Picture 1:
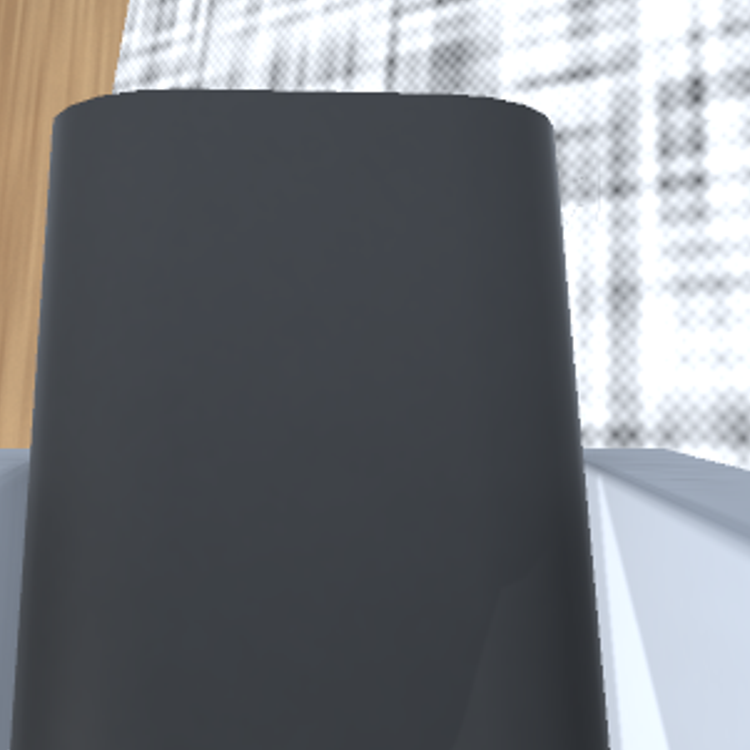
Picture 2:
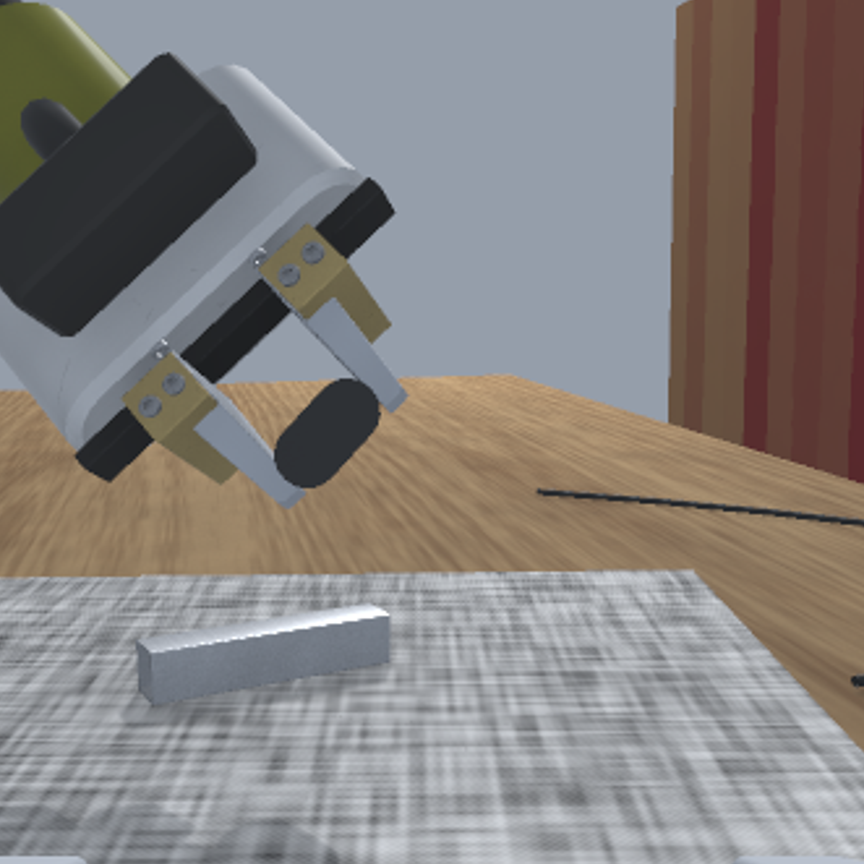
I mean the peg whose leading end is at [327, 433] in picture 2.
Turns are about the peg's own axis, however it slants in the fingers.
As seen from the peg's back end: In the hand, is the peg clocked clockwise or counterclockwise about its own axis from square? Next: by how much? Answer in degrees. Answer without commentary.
Clockwise, 4 deg
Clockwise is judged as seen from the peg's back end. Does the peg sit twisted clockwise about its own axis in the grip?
Yes
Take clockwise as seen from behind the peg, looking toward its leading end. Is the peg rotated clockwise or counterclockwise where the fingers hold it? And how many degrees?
Clockwise, 4 deg
